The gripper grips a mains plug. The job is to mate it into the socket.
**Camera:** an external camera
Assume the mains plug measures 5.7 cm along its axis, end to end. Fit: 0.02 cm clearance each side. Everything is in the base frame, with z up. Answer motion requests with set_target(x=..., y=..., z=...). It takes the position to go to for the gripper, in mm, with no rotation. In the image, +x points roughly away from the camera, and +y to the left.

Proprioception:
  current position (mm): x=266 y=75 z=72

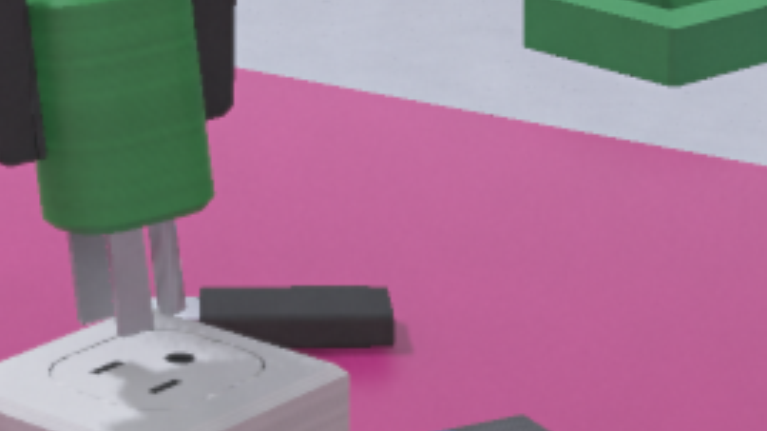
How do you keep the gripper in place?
set_target(x=266, y=75, z=72)
